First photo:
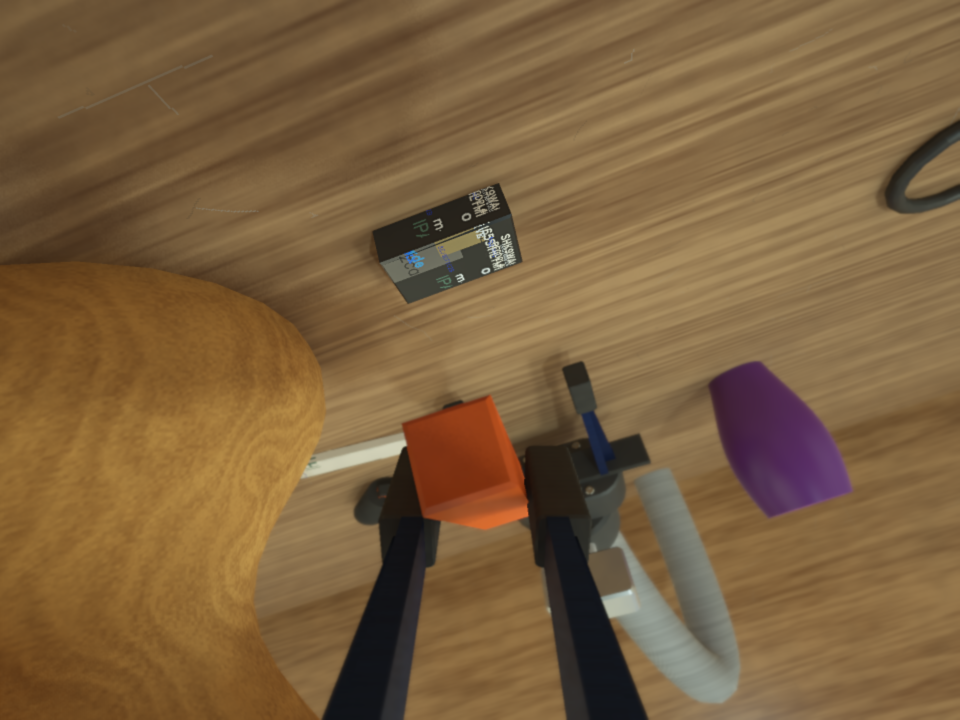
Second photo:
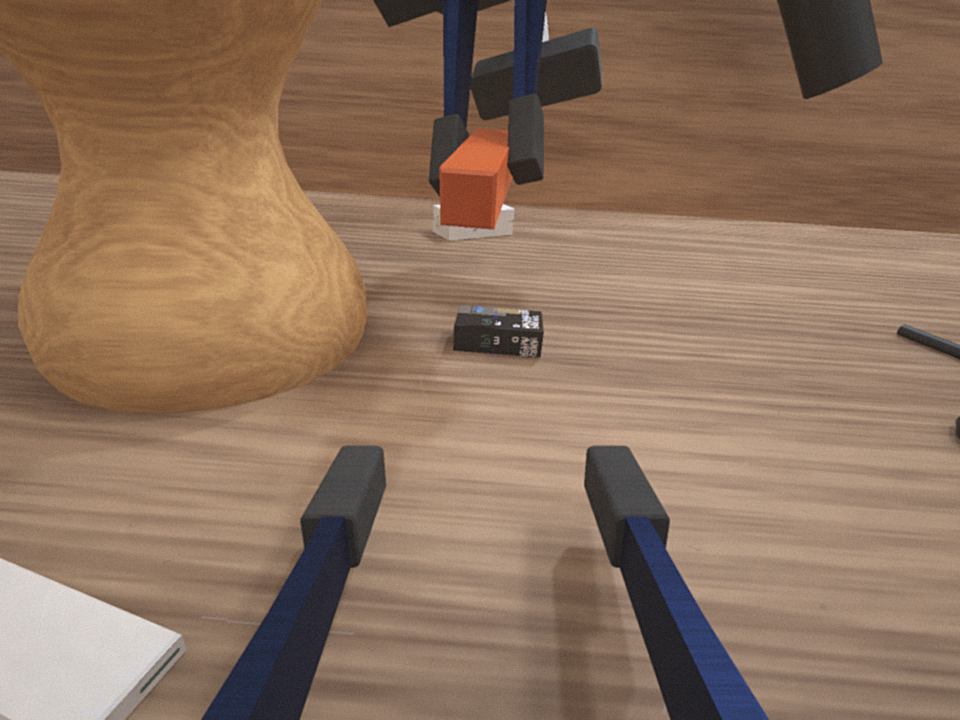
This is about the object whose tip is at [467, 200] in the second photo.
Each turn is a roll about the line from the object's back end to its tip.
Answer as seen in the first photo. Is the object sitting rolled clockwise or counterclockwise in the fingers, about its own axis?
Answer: Counterclockwise
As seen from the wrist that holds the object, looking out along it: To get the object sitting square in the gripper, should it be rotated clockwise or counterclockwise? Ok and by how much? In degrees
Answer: 16° clockwise
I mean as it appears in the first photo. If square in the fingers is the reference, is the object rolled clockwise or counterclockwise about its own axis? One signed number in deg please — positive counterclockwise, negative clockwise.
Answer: 16
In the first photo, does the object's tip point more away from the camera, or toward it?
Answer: Away
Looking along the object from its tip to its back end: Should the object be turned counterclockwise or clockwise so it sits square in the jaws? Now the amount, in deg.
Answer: 16° counterclockwise
